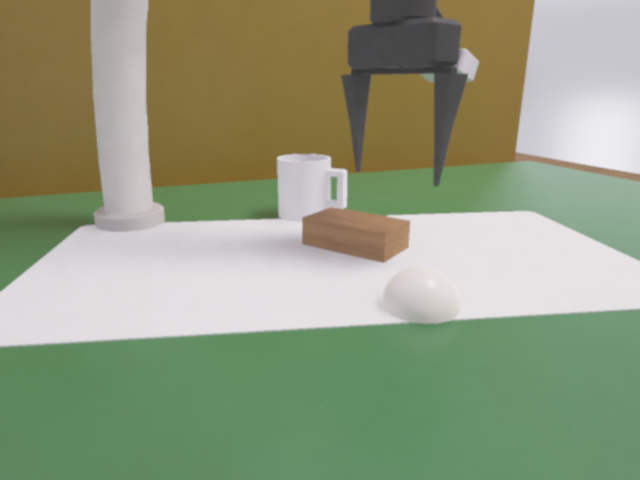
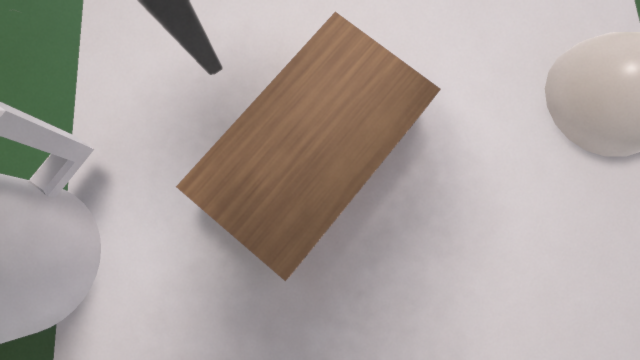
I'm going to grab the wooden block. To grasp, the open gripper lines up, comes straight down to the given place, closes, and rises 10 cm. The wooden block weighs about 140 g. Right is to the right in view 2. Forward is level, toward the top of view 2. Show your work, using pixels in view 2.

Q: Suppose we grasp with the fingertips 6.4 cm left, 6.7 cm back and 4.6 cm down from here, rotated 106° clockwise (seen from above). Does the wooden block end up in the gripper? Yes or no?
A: Open fingertips: [157, 84] and [234, 322]
Their height above the table: 3.8 cm
Way in: clear.
Between the pads: nothing. They close 0.4 cm short of it.
Answer: No
